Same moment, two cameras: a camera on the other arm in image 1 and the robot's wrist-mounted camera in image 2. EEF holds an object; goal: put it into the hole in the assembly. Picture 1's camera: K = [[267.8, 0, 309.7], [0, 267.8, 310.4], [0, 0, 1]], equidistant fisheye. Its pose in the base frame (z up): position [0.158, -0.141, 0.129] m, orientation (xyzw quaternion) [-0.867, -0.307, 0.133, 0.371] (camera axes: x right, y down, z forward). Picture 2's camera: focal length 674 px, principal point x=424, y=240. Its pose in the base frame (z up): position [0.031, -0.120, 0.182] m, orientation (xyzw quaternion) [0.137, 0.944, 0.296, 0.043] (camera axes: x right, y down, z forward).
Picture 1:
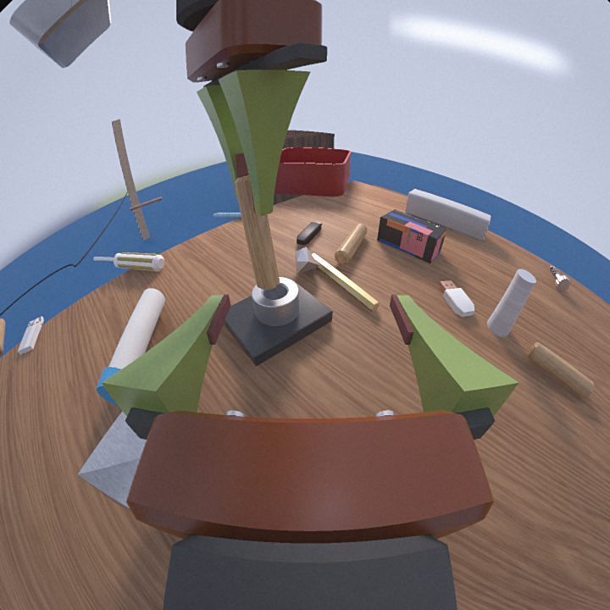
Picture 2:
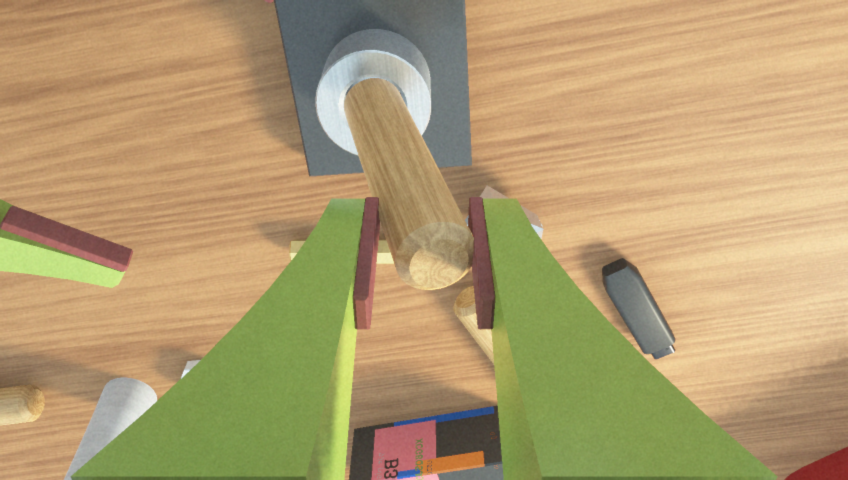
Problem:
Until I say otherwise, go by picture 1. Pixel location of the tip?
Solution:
x=269, y=286

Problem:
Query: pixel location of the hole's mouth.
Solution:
x=274, y=290

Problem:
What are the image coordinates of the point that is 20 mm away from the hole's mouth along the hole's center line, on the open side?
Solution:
x=271, y=263

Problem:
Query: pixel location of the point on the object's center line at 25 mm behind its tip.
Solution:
x=260, y=246

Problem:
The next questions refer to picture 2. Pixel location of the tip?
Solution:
x=371, y=102

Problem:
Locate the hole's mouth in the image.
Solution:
x=373, y=107

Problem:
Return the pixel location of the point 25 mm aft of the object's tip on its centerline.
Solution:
x=392, y=151

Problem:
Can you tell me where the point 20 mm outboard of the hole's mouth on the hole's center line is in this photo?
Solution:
x=367, y=144

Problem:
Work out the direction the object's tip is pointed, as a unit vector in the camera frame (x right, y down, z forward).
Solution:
[-0.23, -0.57, 0.79]

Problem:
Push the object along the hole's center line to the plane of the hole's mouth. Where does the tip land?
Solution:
x=373, y=94

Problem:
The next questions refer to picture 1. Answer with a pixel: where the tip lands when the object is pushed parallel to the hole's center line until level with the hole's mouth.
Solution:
x=269, y=292

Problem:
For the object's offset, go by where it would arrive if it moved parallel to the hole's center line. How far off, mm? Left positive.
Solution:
3.2 mm

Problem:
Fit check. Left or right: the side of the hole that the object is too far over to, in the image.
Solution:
Left

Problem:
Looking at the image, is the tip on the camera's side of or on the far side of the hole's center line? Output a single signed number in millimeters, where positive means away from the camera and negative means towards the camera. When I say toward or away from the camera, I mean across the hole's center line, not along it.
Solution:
-1.3

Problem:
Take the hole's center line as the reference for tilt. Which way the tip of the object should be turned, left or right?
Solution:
It should be turned to the left.

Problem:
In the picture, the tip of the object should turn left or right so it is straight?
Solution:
left

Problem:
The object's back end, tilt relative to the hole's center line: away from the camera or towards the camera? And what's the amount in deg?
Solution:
13° away

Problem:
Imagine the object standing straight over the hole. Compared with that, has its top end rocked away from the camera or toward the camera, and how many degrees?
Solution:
Away from the camera, 13 degrees.
